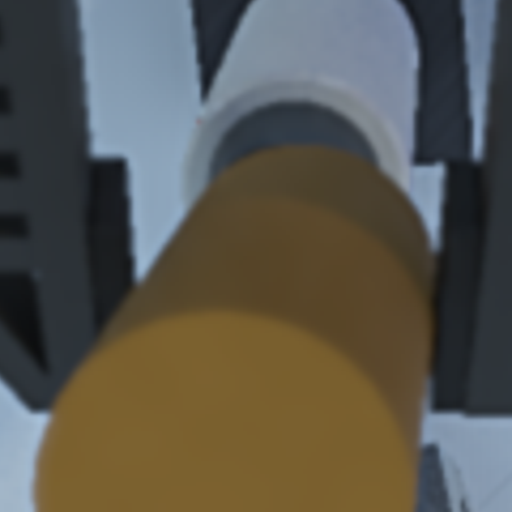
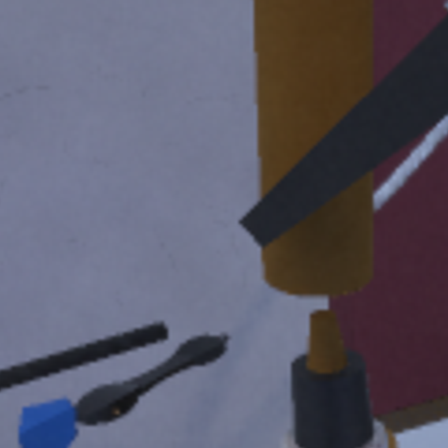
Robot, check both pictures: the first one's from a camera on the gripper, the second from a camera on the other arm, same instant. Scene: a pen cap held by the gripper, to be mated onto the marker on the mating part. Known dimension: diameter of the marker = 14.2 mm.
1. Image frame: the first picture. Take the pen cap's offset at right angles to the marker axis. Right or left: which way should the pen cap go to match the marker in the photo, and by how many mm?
Left, 2.3 mm

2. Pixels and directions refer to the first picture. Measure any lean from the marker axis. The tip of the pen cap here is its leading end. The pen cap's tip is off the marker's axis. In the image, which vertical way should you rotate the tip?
Up

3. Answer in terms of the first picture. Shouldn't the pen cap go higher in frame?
No
